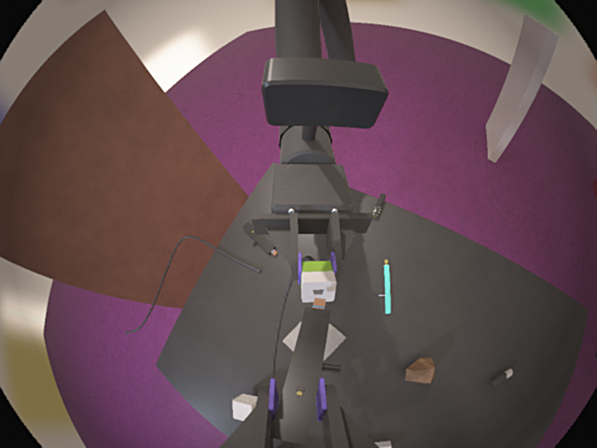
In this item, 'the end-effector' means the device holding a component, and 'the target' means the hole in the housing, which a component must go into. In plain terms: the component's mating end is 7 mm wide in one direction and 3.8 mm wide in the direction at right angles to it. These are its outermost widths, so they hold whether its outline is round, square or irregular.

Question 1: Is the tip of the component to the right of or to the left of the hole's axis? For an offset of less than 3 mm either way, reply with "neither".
neither

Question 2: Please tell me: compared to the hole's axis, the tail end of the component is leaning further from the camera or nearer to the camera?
further

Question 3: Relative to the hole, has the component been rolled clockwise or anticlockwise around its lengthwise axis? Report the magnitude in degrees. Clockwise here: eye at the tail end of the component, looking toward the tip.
Hard to tell from this view: somewhere between 15 deg clockwise and 16 deg anticlockwise. I'd look again from closer, or from another side.

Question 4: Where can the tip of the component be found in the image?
[320, 300]

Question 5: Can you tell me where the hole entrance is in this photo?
[318, 292]

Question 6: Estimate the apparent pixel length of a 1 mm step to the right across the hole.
1.6

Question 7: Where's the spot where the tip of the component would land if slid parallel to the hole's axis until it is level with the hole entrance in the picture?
[319, 292]
